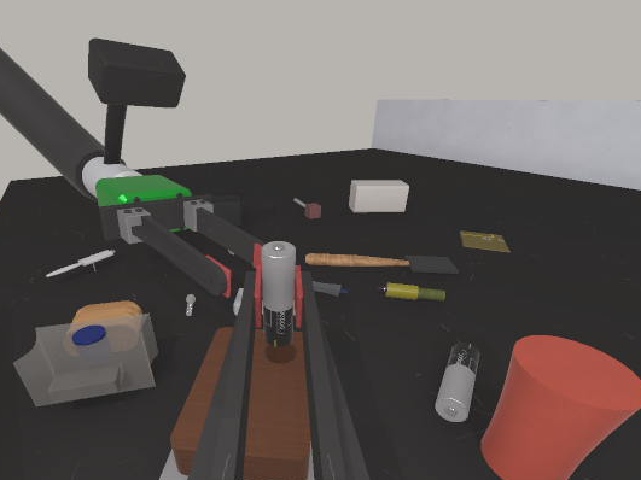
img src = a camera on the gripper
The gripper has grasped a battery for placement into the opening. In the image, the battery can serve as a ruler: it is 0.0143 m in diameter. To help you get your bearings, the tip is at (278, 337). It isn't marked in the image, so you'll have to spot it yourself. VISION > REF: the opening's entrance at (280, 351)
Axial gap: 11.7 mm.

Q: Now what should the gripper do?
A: Tilt the battery's top 5.1° away from the camera, pivoting on its tip. Shift the battery 1.1 mm right and 2.8 mm away from the camera. Then guide it straight in.

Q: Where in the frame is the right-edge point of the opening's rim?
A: (297, 351)

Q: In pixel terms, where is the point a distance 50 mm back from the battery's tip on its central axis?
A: (278, 248)

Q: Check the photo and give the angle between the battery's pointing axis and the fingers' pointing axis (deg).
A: 90.0°

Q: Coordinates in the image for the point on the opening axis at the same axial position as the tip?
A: (280, 333)

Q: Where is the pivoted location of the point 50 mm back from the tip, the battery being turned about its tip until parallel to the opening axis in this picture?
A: (278, 243)

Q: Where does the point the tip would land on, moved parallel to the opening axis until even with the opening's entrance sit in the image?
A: (278, 355)
